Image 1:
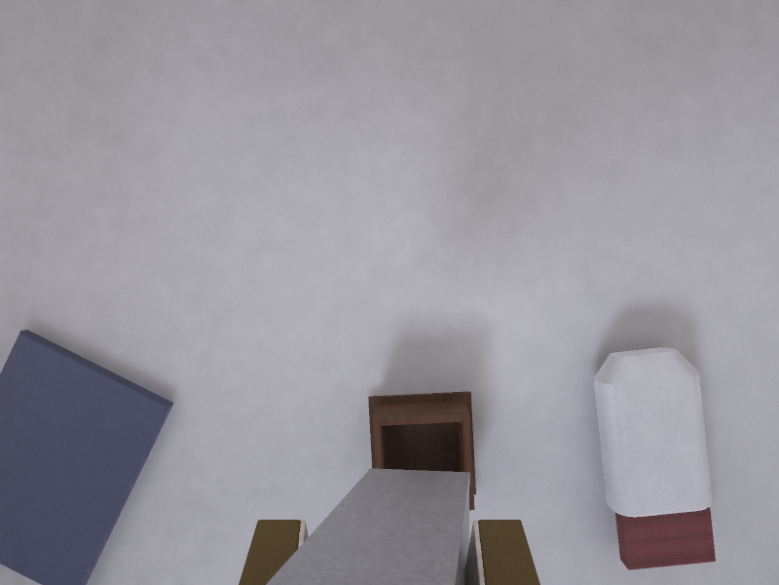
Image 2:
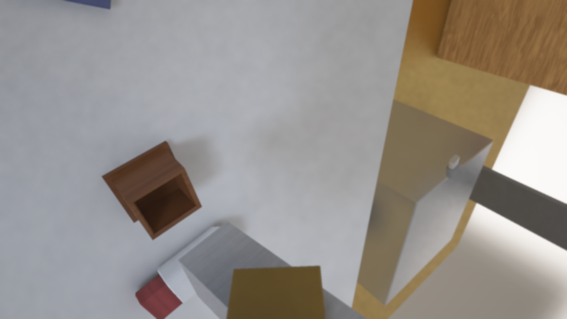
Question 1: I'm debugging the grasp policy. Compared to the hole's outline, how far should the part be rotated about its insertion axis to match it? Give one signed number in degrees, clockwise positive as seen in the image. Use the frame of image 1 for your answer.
-3°
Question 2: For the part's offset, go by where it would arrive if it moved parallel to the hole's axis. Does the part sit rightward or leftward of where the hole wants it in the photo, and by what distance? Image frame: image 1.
Leftward, 1.7 mm
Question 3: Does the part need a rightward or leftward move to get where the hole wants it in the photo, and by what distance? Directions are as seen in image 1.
Rightward, 1.7 mm
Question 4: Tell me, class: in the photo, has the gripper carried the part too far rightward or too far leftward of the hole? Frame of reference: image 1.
It has carried it too far leftward.
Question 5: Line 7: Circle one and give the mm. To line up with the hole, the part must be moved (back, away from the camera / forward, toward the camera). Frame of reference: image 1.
Forward, toward the camera, 0.6 mm
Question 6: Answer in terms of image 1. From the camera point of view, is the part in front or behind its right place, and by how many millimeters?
Behind, 0.6 mm
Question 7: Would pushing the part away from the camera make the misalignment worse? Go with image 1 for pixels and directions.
Yes
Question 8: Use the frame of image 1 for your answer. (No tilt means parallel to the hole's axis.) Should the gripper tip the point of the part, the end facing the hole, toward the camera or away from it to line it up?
Toward the camera
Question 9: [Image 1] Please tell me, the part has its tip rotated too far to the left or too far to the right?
Too far to the right.
